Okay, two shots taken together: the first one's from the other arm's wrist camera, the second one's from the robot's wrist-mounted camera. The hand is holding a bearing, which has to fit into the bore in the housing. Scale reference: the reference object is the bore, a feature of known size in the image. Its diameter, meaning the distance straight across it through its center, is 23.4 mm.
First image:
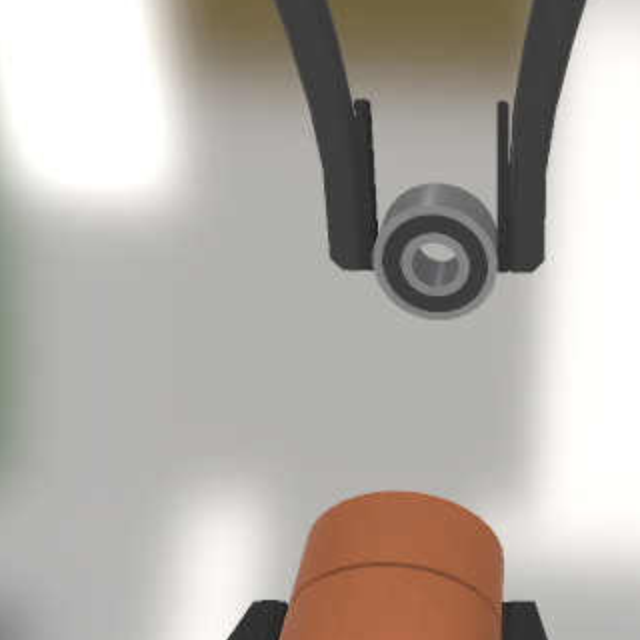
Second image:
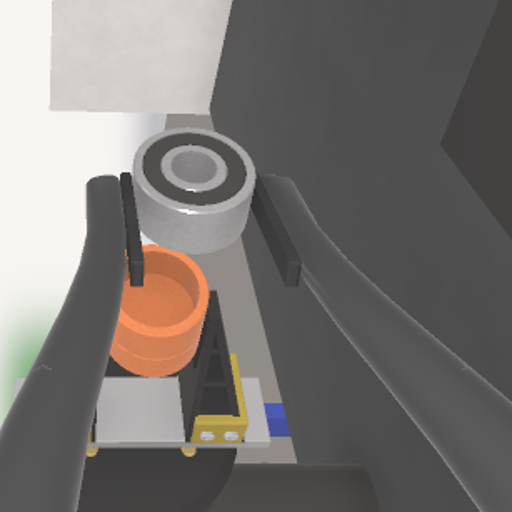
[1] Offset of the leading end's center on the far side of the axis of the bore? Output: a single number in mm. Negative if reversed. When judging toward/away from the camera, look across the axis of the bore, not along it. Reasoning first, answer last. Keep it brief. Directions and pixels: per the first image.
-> The first image: leading end at (435, 265), bore at (406, 557)
The second image: leading end at (188, 207), bore at (156, 287)
Let g be the gap along the axis, d the offset away from the first image's camera, and s the offset to the right in the first image
s ≈ -2.7 mm
In the first image it looks 53.6 mm out along the axis: 0.78 g - 0.63 d - 0.01 s = 53.6
In the second image it looks 16.3 mm out along the axis: 0.53 g + 0.78 d + 0.33 s = 16.3
Solving: g = 55.8 mm, d = -15.9 mm
Answer: -15.9
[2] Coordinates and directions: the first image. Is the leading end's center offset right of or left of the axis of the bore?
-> Left
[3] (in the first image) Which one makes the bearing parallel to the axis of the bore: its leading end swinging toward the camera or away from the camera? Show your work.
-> Leading end at (435, 265)
10 mm back along its center line: (439, 243)
If it were straight, that would be at (439, 239)
The difference has a component of 3.4 px away from the camera
At about 4.62 px/mm, that's 3.4 / 4.62 = 0.7 mm
Its rear end leans asin(0.7 / 10) = 4° that way, so its leading end points toward the camera
Answer: Away
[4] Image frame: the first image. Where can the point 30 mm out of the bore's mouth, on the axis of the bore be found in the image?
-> (425, 422)
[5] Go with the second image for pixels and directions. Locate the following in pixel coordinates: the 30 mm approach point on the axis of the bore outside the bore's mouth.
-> (166, 220)
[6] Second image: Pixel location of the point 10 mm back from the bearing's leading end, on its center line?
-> (193, 172)
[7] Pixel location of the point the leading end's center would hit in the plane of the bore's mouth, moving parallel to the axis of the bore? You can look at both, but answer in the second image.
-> (163, 343)
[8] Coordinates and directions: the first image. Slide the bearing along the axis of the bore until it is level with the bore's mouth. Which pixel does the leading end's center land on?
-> (399, 478)
